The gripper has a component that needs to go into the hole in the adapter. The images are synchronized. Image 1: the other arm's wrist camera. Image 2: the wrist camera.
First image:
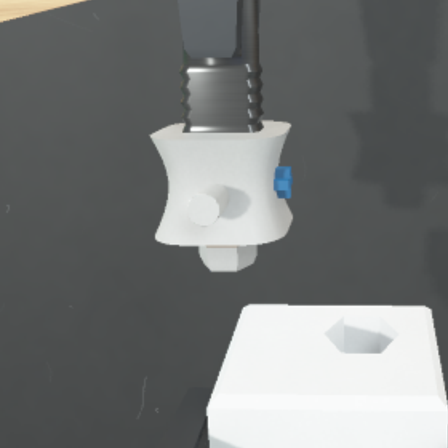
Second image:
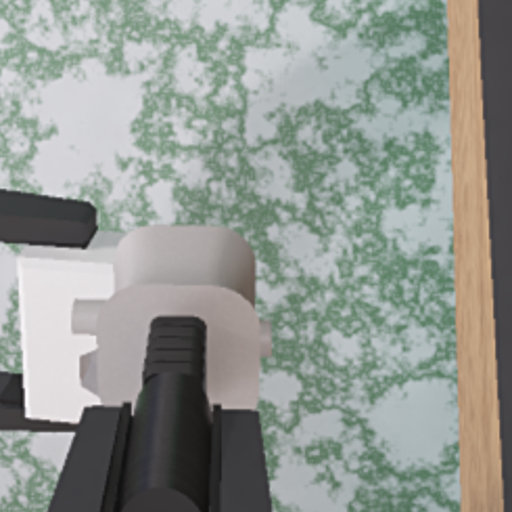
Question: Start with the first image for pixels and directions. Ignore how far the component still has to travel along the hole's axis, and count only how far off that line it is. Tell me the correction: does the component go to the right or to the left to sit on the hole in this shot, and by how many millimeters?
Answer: To the right, 27 millimeters
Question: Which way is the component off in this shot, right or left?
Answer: It's off to the left.
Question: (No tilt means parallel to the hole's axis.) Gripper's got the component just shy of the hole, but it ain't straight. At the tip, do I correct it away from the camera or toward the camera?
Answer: Away
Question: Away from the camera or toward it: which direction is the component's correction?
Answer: Toward the camera.
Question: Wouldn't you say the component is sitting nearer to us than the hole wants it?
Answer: No
